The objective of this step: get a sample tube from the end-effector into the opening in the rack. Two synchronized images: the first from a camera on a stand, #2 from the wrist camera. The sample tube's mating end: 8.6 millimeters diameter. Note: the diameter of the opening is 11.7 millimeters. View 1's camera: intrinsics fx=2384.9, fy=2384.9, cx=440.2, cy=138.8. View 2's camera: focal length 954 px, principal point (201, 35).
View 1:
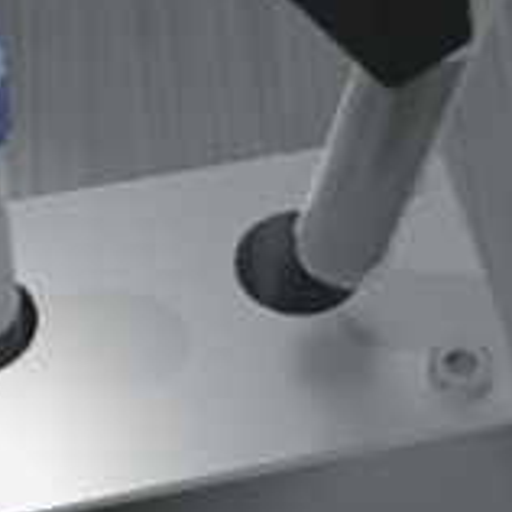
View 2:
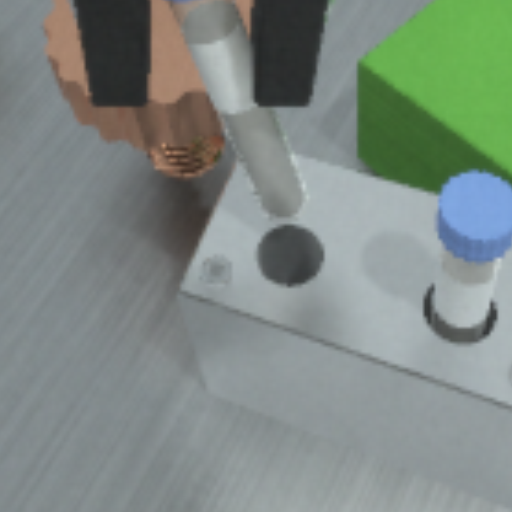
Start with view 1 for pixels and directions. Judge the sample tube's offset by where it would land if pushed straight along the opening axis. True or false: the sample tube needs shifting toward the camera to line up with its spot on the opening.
False

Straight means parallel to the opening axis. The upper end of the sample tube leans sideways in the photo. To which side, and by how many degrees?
Right, 12°

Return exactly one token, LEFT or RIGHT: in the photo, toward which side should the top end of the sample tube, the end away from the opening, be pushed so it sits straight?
LEFT

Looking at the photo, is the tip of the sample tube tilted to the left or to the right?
To the left.

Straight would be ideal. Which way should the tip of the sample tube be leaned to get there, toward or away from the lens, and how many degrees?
Away from the lens, 2°

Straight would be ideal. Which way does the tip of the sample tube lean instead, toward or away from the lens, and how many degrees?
Toward the lens, 2°

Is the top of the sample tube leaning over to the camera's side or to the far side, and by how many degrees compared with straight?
To the far side, 2 degrees.

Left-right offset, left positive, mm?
-4 mm

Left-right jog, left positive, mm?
4 mm
